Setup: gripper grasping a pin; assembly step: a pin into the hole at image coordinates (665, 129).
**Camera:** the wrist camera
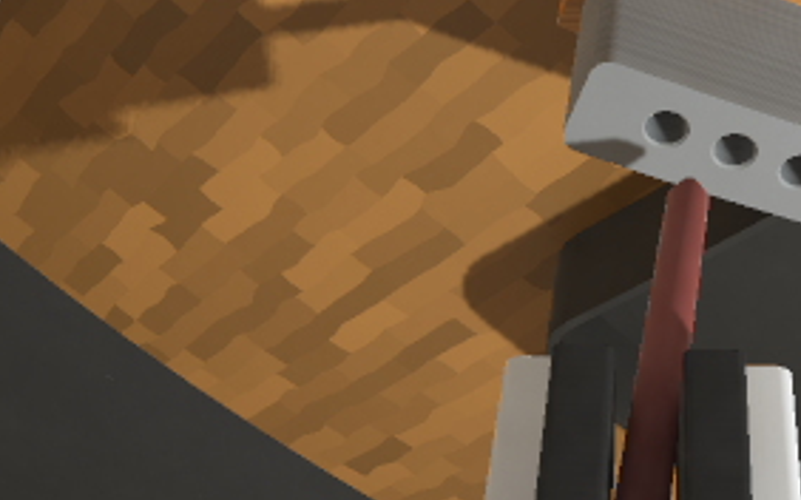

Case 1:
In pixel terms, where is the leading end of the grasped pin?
(690,182)
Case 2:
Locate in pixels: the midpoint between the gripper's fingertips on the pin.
(647,404)
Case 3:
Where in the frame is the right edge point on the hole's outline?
(686,129)
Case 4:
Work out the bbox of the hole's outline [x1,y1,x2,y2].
[645, 113, 686, 145]
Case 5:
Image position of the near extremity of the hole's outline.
(665,113)
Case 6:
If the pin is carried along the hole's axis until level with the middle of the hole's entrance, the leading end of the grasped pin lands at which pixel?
(690,144)
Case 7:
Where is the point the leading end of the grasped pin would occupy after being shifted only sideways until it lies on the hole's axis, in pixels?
(664,168)
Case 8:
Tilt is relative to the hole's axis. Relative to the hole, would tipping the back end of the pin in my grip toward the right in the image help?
Yes
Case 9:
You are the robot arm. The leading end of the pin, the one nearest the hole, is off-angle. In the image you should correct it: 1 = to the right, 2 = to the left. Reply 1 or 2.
2
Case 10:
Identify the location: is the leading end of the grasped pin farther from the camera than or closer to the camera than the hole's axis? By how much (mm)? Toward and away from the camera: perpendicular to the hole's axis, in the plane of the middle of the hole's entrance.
farther, 3.1 mm
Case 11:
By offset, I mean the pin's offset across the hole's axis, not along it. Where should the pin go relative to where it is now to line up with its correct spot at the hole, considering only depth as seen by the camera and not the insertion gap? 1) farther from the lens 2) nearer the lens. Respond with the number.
2
